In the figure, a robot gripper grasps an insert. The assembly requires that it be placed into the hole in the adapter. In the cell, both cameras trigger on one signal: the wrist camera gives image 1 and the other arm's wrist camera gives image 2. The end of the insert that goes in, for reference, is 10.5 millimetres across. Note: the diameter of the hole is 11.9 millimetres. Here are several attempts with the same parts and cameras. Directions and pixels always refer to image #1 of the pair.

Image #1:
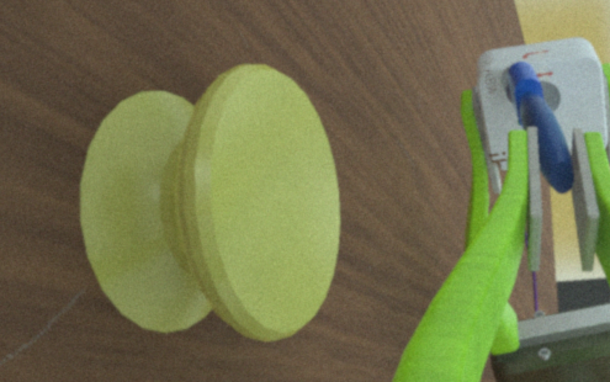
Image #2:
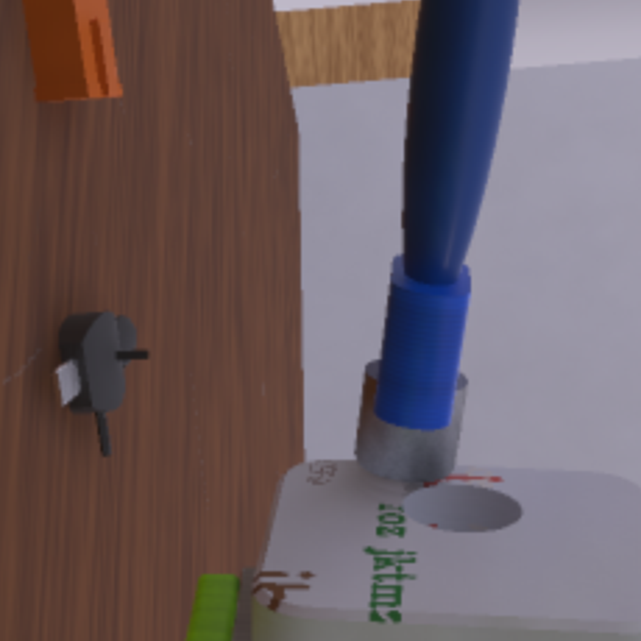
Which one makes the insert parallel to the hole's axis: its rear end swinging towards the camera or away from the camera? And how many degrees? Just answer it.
0°
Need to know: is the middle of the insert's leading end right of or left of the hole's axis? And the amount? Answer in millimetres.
5 mm left
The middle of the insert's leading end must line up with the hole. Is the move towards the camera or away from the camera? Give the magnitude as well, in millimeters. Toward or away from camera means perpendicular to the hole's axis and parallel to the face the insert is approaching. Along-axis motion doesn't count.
9 mm away
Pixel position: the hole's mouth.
(541,99)

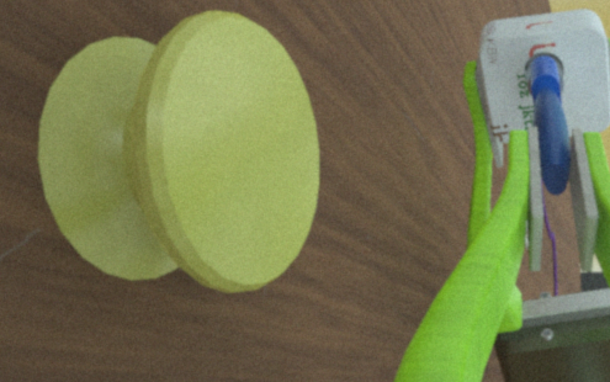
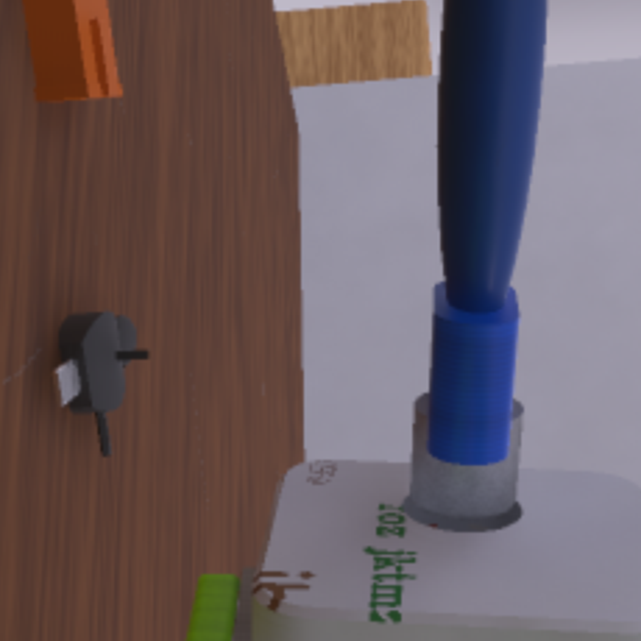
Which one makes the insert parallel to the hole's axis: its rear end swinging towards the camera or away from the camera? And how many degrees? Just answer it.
0°
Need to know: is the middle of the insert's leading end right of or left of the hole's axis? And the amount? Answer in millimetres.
0 mm
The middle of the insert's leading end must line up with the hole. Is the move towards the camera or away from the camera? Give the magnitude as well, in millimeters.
0 mm
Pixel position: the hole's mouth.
(544,70)

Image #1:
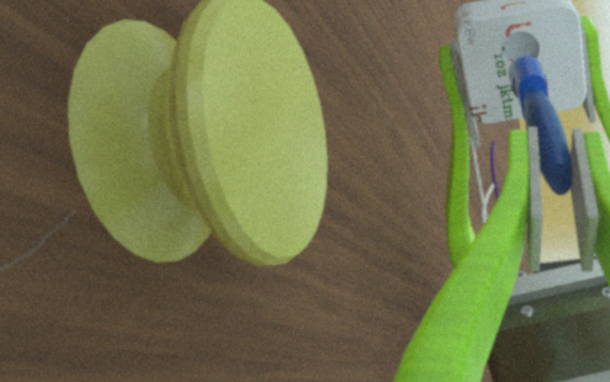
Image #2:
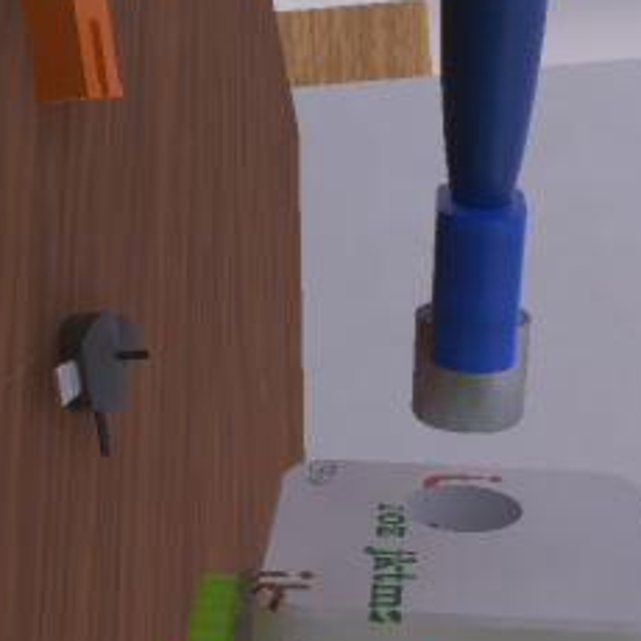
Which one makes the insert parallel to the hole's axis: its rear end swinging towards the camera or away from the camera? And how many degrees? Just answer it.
0°
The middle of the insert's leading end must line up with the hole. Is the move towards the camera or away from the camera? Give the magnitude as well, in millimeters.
3 mm towards
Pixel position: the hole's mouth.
(520,50)
